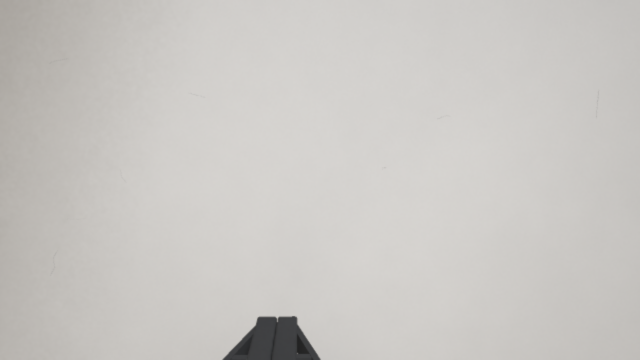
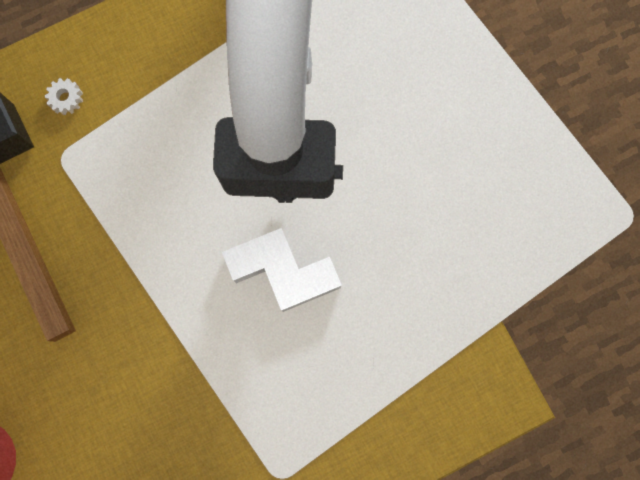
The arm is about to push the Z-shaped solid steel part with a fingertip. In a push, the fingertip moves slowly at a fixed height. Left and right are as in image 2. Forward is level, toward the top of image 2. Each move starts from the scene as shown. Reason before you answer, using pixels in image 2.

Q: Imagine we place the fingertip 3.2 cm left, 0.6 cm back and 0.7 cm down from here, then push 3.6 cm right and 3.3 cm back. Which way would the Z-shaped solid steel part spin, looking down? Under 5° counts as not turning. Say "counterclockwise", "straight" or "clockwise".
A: Center of mass: (282, 270)
Path: (252, 205) to (290, 239)
Looking along the push, its line passes 2.7 cm left of the center of mass.
Pushing on the left turns it clockwise.
Answer: clockwise

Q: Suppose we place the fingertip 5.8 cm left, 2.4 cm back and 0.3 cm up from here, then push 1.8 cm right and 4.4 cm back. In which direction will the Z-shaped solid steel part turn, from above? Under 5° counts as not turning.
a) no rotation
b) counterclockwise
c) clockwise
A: Center of mass: (282, 270)
Path: (224, 222) to (242, 268)
Looking along the push, its line passes 3.4 cm right of the center of mass.
Pushing on the right turns it counterclockwise.
Answer: b

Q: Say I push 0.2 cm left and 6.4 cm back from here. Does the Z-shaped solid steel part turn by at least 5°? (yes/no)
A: Center of mass: (282, 270)
Path: (285, 198) to (282, 263)
The line of the push goes through the center of mass.
That leaves almost no lever to turn it.
Answer: no
